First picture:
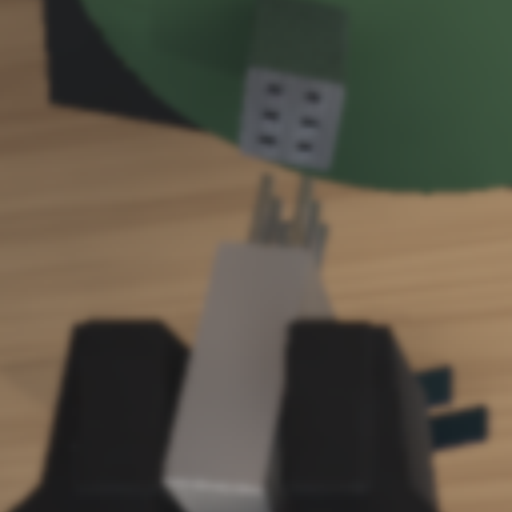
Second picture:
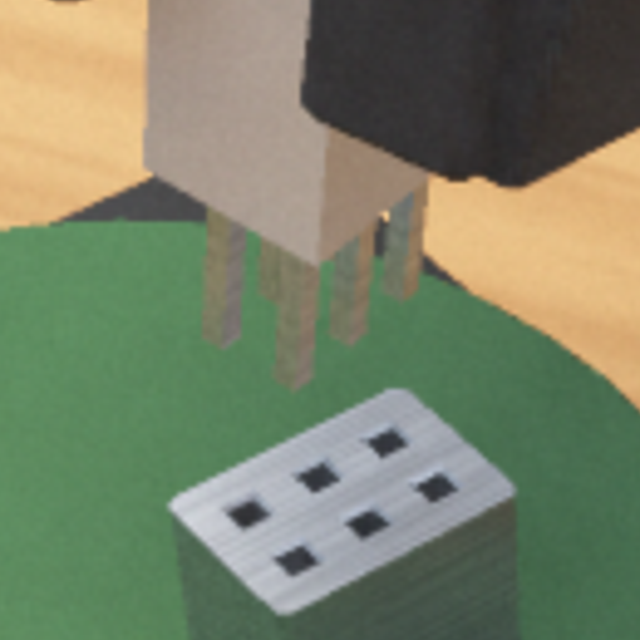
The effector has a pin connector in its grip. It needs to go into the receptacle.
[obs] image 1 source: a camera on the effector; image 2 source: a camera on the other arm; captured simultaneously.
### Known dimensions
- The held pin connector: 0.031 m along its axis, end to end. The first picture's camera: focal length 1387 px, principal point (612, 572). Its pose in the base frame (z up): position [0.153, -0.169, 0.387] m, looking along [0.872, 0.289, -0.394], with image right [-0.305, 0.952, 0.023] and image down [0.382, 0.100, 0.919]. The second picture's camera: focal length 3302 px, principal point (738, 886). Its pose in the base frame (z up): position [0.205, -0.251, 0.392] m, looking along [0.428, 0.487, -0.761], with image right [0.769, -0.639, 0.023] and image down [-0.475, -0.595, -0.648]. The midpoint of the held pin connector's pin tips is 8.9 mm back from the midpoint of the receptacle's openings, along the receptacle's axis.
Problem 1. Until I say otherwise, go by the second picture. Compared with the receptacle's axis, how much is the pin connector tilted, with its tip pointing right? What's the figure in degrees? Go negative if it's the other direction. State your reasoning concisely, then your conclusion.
Tip at (311, 313)
10 mm back along its center line: (327, 110)
If it were straight, that would be at (291, 104)
The difference has a component of 35.3 px right
At about 26.98 px/mm, that's 35.3 / 26.98 = 1.3 mm
Its back end leans asin(1.3 / 10) = 7° that way, so its tip points left
Answer: -7

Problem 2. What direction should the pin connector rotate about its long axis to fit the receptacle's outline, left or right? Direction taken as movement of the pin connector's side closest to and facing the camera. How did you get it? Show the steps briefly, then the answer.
Across its tip, its midline runs from (265, 287) to (357, 340)
Matched to the receptacle, that would run from (278, 279) to (344, 347)
So it's rolled about 18° right
Answer: Left
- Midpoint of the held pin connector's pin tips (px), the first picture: (297, 202)
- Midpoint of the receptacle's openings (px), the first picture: (290, 121)
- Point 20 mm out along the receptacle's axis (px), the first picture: (274, 302)
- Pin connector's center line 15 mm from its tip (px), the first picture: (266, 347)
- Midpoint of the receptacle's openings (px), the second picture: (342, 497)
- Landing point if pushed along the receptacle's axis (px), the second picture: (327, 480)
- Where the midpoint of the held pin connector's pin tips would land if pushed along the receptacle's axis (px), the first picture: (303, 124)
